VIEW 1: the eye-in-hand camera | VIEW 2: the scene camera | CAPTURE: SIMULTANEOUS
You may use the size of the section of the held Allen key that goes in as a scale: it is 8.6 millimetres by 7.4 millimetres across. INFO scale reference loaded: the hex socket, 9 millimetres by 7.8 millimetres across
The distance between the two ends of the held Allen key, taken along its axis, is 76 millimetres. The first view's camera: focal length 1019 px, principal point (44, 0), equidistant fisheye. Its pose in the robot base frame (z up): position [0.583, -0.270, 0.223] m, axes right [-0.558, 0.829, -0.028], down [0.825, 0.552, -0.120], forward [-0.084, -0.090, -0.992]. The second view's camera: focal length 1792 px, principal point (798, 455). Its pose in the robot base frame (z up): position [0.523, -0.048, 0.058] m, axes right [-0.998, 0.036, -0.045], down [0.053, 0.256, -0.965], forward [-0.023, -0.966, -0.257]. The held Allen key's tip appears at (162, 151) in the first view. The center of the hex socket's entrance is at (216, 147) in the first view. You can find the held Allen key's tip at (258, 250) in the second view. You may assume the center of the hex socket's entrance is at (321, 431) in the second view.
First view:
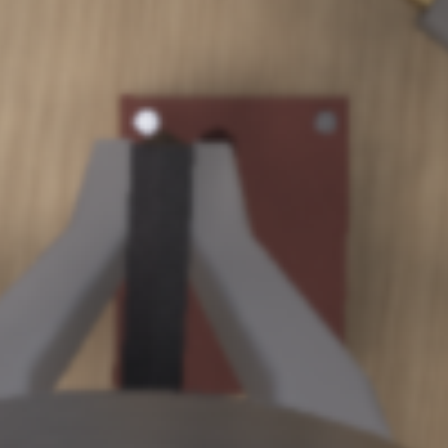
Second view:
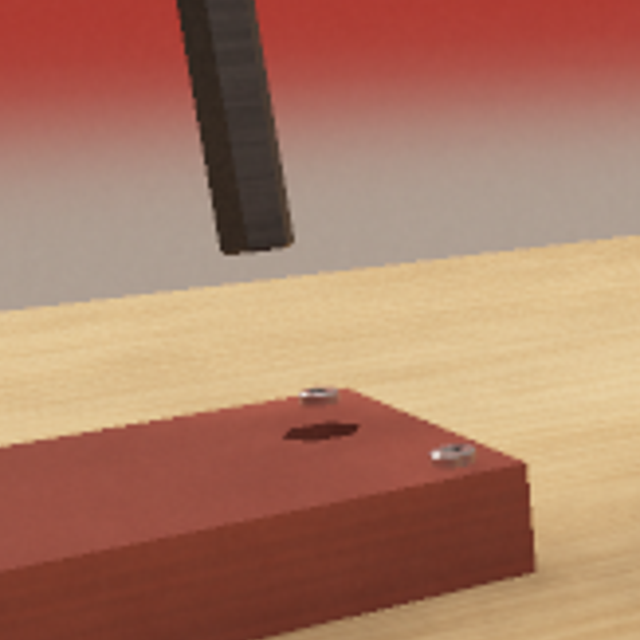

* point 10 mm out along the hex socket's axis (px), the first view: (223, 148)
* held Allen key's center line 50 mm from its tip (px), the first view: (161, 168)
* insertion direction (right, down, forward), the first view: [0.03, 0.12, 0.99]
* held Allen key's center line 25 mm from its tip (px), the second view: (220, 25)
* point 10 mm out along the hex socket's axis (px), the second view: (311, 342)
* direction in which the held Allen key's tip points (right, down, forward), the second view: [0.11, 0.97, 0.20]
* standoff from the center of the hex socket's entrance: 1.89 cm
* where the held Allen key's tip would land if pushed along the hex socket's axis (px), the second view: (278, 412)
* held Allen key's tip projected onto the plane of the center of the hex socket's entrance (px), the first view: (154, 148)
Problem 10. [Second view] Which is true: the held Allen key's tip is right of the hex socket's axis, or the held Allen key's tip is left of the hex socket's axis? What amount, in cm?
left, 0.44 cm
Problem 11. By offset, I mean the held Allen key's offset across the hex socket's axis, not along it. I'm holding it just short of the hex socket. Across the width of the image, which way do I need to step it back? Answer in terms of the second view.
To the right.
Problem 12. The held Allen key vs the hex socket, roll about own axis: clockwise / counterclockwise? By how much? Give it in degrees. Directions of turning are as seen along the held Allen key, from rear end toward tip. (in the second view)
clockwise, 1°
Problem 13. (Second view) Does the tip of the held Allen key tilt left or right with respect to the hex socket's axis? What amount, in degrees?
right, 3°
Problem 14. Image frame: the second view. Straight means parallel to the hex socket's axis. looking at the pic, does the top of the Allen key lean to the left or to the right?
left
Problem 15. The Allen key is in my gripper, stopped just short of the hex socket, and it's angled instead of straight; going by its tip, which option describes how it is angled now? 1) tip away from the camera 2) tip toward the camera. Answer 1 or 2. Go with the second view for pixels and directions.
2
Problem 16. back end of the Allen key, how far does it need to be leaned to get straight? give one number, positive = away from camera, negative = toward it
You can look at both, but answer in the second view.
-4°
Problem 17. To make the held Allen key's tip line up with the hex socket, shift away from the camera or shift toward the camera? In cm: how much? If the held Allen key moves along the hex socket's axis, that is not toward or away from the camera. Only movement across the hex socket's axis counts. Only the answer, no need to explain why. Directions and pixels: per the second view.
toward, 1.23 cm
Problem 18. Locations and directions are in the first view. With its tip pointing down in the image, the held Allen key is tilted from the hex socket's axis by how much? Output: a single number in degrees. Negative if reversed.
-1
